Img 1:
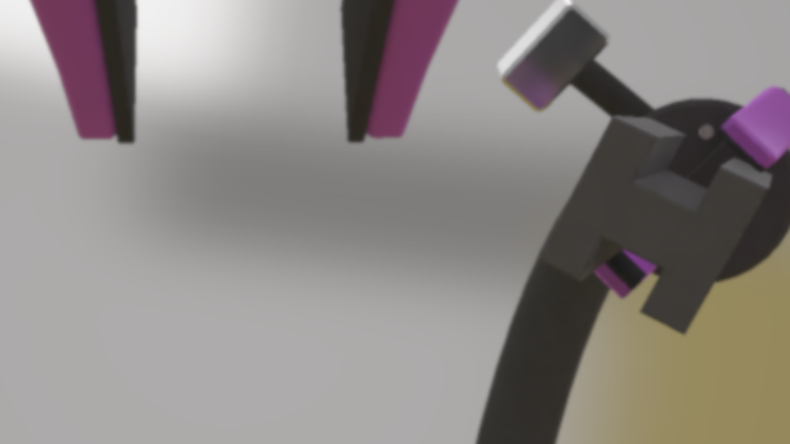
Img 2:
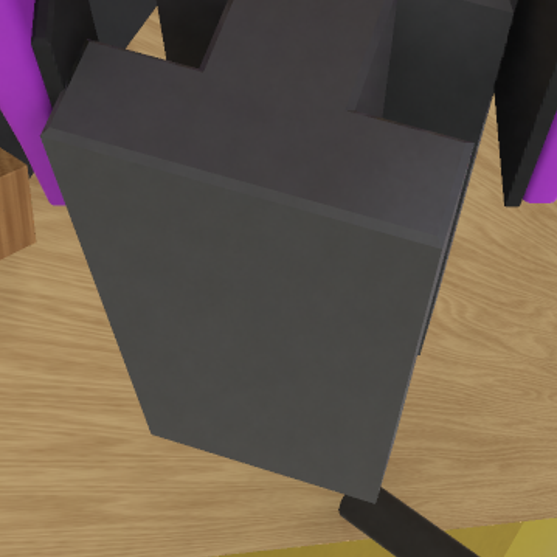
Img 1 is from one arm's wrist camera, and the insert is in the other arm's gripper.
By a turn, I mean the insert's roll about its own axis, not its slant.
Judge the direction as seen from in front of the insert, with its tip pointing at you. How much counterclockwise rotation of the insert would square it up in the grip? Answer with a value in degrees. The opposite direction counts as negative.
-18
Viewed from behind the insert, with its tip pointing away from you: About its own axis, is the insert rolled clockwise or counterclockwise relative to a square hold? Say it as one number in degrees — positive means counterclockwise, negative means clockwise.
-18
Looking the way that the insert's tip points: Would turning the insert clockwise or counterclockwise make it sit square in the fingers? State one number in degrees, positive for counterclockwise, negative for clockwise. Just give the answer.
18
